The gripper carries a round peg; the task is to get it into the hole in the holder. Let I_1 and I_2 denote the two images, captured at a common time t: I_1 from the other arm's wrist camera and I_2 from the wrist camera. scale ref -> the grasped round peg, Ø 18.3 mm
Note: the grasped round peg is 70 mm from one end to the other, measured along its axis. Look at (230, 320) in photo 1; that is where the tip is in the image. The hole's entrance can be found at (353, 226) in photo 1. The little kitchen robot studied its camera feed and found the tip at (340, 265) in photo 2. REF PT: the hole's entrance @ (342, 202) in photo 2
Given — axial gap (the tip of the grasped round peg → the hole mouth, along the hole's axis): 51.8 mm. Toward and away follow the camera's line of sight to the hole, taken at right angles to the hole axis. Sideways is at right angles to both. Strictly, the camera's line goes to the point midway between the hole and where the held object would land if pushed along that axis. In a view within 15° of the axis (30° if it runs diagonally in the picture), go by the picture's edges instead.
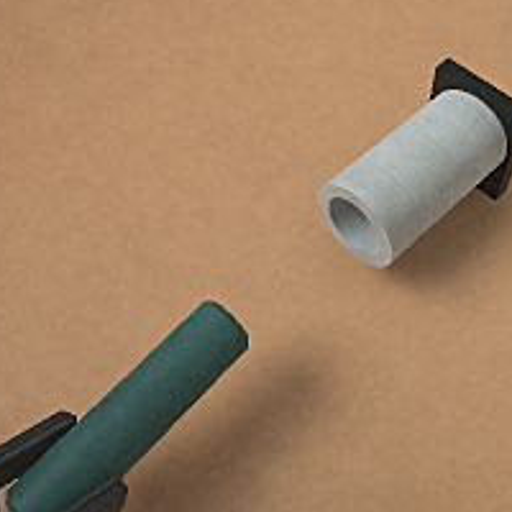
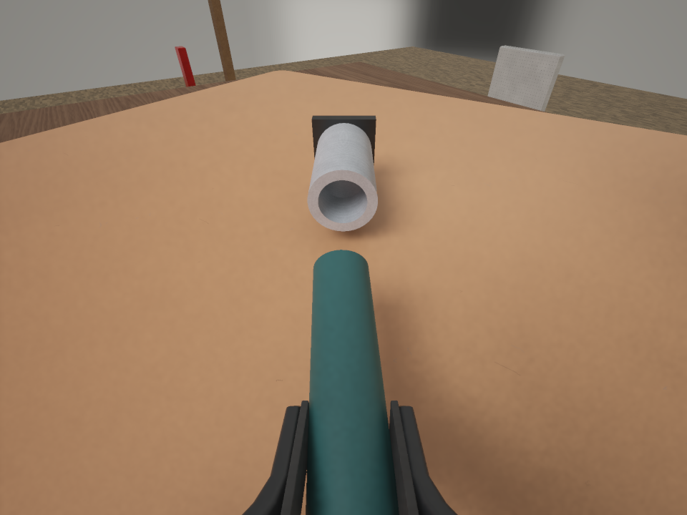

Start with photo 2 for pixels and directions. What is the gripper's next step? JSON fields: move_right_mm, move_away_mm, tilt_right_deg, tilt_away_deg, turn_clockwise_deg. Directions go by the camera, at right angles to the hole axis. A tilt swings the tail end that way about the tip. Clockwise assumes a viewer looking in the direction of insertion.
{"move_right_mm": 0.0, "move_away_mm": 7.0, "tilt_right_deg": -3, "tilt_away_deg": -5, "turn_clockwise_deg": 0}
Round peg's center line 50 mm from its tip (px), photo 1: (90, 459)
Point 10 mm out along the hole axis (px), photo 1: (332, 245)
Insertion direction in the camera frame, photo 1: [0.71, -0.55, 0.44]
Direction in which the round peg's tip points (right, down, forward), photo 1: [0.67, -0.63, 0.39]
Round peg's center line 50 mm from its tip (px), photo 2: (348, 424)
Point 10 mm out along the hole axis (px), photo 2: (342, 214)
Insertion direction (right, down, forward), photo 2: [0.00, -0.65, 0.76]
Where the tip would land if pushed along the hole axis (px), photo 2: (343, 189)
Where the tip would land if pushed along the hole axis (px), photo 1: (355, 215)
